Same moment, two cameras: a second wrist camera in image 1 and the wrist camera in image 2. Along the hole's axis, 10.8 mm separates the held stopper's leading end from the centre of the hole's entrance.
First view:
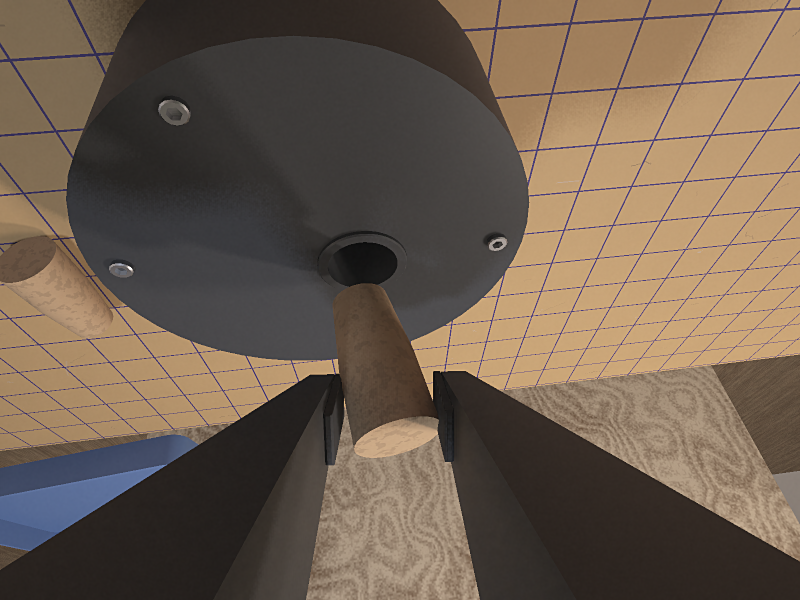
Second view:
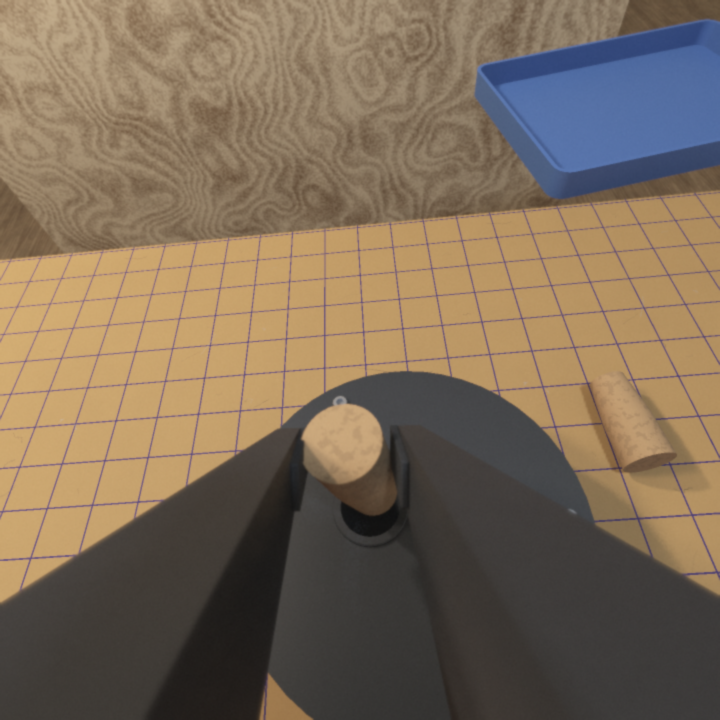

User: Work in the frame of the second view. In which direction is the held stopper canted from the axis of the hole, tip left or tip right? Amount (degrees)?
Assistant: 8° right
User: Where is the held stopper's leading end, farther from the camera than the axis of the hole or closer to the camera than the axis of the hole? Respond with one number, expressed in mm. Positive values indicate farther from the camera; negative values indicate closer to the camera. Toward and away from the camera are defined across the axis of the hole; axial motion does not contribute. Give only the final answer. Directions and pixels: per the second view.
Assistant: +0.8
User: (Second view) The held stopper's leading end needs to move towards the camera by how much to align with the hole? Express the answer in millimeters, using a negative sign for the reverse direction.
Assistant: +0.8
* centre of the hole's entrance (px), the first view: x=363, y=266
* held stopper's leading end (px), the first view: x=359, y=301
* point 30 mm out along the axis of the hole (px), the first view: x=373, y=362
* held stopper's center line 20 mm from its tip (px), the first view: x=378, y=366
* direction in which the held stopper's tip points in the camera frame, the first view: [-0.27, -0.77, 0.57]
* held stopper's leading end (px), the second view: x=373, y=491
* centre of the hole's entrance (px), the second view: x=370, y=505
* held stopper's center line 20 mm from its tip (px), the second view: x=358, y=468
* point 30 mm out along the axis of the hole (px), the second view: x=362, y=472
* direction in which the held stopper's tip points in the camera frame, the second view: [0.22, 0.53, 0.82]
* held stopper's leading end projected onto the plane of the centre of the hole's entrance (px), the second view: x=375, y=501
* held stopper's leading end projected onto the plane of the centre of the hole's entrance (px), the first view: x=356, y=269
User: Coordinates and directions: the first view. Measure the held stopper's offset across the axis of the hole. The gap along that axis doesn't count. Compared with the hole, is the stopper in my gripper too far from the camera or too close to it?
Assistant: It's too far from the camera.
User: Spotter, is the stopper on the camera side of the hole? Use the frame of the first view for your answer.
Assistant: No
